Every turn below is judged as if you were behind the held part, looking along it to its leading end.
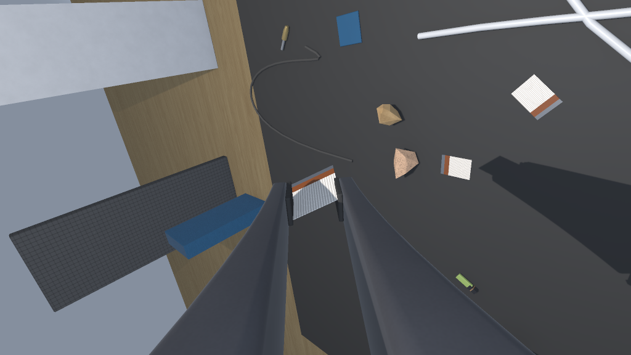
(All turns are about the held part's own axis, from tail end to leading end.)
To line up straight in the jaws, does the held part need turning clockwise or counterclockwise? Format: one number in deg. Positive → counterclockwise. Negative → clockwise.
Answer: -22.6
